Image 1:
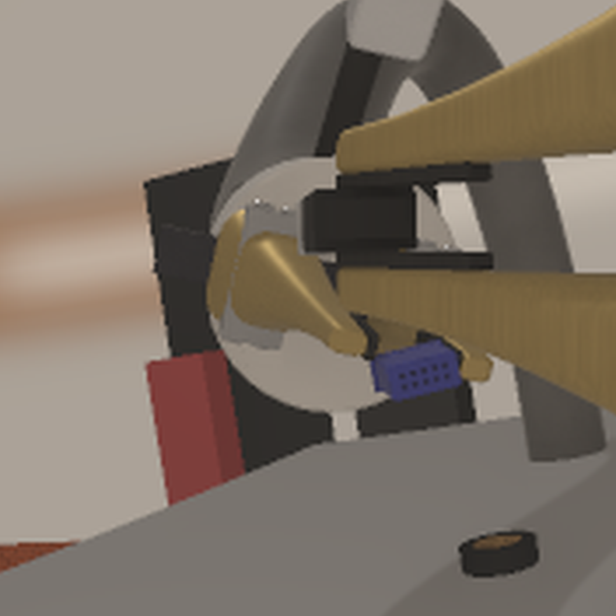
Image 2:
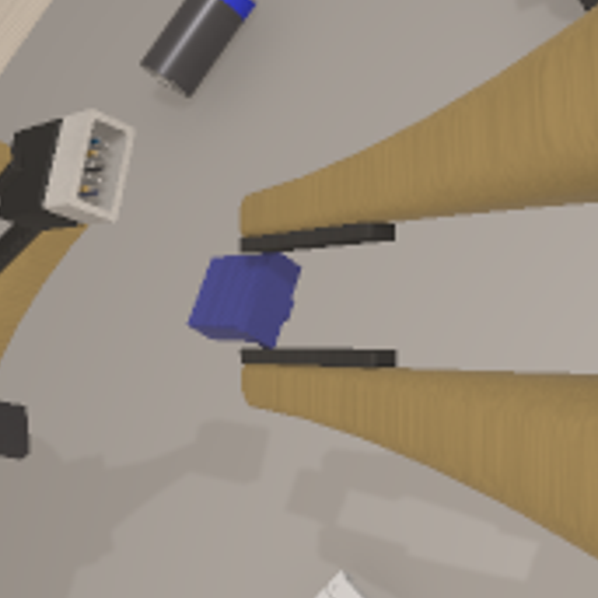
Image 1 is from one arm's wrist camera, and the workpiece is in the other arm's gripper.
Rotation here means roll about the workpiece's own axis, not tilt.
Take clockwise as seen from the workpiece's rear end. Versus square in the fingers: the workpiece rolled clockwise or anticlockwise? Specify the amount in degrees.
clockwise, 25.2°
